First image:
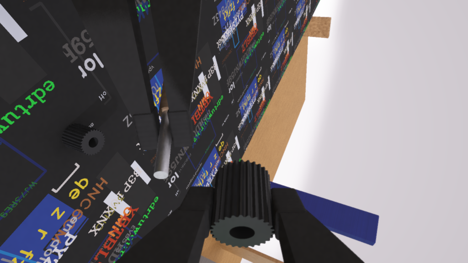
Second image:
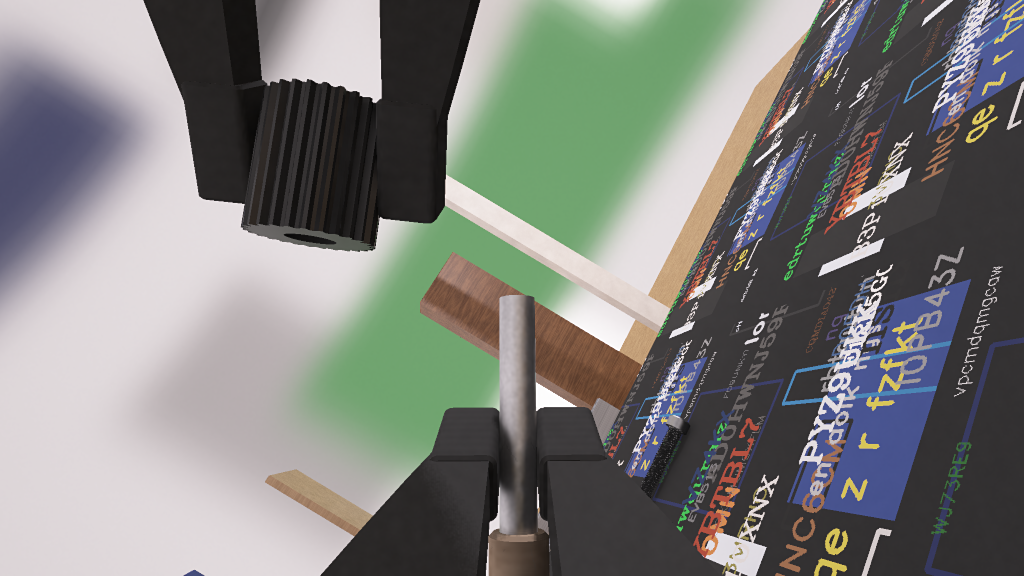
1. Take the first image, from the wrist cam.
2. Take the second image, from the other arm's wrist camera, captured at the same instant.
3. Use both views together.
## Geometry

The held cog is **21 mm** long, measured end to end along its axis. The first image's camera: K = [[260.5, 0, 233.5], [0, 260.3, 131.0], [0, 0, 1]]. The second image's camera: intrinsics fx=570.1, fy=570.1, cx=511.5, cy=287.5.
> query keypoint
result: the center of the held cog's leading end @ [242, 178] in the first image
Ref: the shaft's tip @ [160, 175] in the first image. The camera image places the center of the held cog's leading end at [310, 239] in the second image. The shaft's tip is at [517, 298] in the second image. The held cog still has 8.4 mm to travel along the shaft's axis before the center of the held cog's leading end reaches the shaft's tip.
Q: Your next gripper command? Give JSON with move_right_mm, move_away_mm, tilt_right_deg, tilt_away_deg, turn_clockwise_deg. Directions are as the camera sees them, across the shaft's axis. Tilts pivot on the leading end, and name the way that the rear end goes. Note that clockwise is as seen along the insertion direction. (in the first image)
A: {"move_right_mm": -31.1, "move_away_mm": 9.6, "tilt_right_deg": 8, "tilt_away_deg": 6, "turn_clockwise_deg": 0}
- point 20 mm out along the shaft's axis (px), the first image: [155, 223]
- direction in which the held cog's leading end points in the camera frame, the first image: [0.03, -0.65, 0.76]
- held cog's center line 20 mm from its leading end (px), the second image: [329, 115]
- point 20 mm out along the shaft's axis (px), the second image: [516, 183]
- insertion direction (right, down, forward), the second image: [0.01, 0.97, -0.22]
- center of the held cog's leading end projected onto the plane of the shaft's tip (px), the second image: [306, 292]
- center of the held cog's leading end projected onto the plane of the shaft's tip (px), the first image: [240, 159]
